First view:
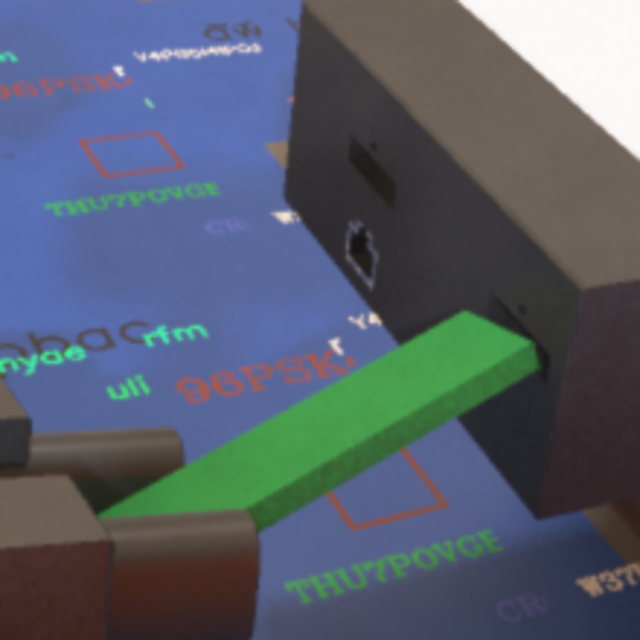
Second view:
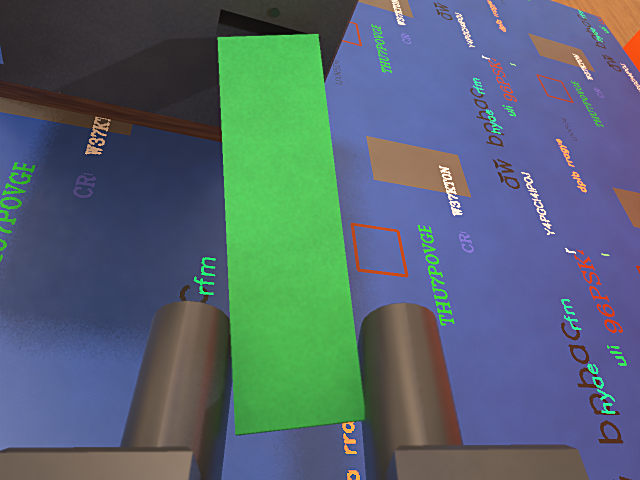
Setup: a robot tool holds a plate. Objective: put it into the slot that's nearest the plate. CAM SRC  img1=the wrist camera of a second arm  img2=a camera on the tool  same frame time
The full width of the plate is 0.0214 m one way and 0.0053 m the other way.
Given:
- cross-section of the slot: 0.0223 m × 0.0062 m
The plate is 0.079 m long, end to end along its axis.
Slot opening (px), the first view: (517, 336)
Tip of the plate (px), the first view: (502, 338)
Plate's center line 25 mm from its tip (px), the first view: (388, 403)
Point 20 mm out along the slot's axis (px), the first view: (419, 354)
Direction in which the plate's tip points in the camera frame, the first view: [0.79, -0.44, 0.42]
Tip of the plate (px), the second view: (268, 43)
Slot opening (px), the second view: (268, 35)
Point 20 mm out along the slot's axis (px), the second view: (267, 93)
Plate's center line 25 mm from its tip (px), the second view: (277, 144)
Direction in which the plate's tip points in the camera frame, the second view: [-0.11, -0.94, 0.33]
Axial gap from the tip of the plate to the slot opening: 3 mm
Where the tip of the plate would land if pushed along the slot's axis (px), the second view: (268, 34)
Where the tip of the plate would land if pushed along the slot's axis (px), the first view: (517, 335)

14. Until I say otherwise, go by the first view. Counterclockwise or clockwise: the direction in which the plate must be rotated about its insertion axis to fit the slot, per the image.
clockwise

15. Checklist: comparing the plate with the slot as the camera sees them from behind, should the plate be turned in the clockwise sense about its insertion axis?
Yes

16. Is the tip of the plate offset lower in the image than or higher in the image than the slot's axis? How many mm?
0 mm

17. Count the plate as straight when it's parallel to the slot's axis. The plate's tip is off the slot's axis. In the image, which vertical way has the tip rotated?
Up

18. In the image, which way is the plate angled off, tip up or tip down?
Tip up

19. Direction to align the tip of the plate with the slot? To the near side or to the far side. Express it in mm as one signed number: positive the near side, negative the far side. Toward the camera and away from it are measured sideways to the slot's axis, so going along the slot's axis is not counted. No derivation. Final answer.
0

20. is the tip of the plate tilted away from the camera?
no

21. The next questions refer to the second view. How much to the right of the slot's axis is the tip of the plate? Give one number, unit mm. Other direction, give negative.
0
